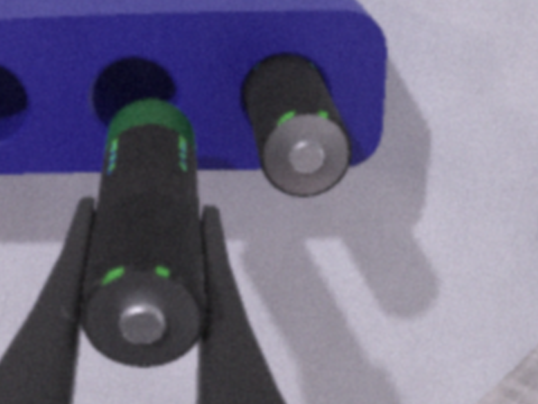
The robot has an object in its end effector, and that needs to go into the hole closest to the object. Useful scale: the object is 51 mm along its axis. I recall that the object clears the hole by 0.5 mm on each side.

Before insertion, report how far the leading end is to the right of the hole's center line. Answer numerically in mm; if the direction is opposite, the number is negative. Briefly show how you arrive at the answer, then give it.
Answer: Leading end at (151, 140), hole at (134, 99)
Gap along the axis ≈ 15.6 mm
Pushed straight in, it lands at (153, 108)
Its miss has a component of 19.6 px right
Scale that way ≈ 5.61 px/mm
Offset = 19.6 / 5.61 = 3.5 mm
Final answer: 3.5

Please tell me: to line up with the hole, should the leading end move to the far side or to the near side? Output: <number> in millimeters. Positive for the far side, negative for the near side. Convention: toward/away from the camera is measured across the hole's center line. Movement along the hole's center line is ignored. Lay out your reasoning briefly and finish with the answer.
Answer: Leading end at (151, 140), hole at (134, 99)
Gap along the axis ≈ 15.6 mm
Pushed straight in, it lands at (153, 108)
Its miss has a component of 6.2 px to the far side
Scale that way ≈ 5.29 px/mm
Offset = 6.2 / 5.29 = 1.2 mm
Final answer: -1.2

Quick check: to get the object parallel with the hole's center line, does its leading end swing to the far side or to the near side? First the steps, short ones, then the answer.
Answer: Leading end at (151, 140)
50 mm back along its center line: (142, 320)
If it were straight, that would be at (138, 305)
The difference has a component of 15.4 px to the far side
At about 7.47 px/mm, that's 15.4 / 7.47 = 2.1 mm
Its back end leans asin(2.1 / 50) = 2° that way, so its leading end points to the near side
Final answer: far side

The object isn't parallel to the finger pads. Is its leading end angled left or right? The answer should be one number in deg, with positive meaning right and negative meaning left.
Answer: -1
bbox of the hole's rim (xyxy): [92, 58, 177, 139]
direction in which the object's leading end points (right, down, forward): [0.06, -0.48, 0.88]
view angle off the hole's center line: 19°
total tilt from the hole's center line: 2°
